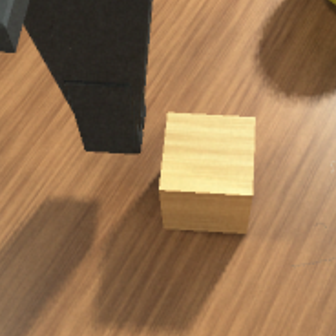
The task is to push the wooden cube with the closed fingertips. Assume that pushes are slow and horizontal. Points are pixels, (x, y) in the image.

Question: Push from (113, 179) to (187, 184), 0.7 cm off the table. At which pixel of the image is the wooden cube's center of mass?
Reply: (208, 174)

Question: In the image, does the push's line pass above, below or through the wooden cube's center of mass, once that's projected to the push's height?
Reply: Through it

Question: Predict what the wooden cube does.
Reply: It slides along with almost no turn.
